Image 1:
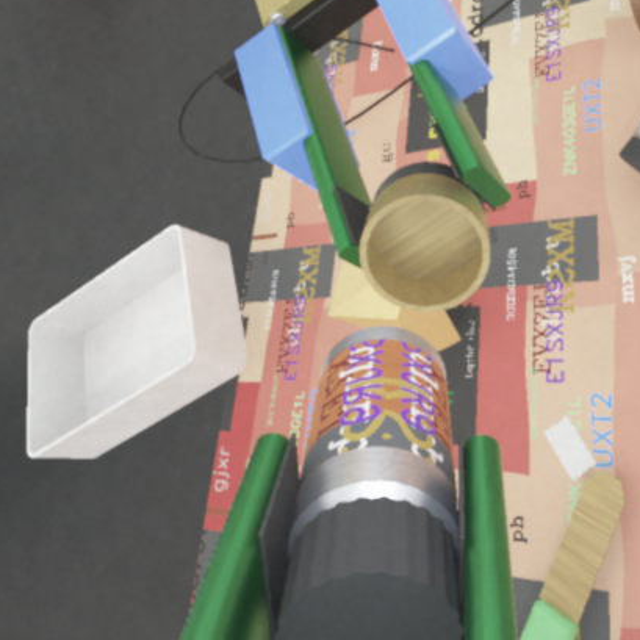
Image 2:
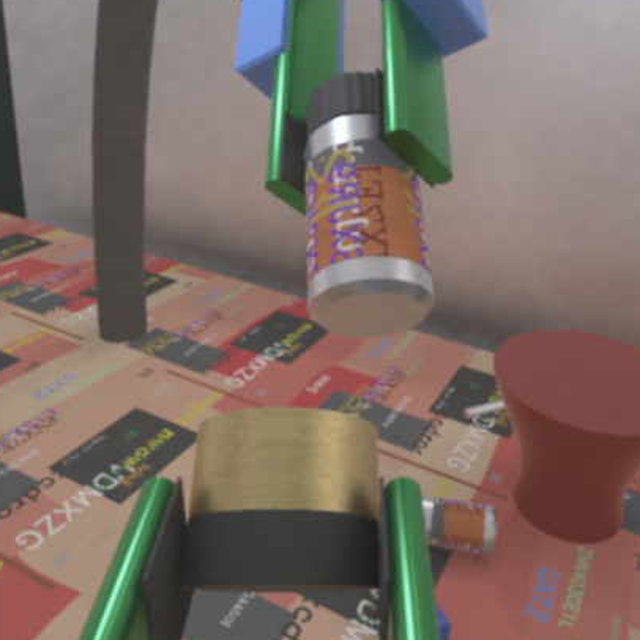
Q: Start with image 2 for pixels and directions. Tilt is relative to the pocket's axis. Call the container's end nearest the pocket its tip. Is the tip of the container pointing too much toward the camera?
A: Yes

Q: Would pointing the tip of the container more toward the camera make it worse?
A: Yes

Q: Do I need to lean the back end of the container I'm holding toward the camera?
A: Yes.

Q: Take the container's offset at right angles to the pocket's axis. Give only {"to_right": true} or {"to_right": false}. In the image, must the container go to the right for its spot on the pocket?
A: {"to_right": false}

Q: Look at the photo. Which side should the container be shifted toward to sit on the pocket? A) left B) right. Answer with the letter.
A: A

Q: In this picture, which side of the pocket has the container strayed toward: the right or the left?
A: It has strayed toward the right.

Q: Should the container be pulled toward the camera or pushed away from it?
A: pulled

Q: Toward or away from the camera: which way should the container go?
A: Toward the camera

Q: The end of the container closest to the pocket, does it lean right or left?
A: It leans right.
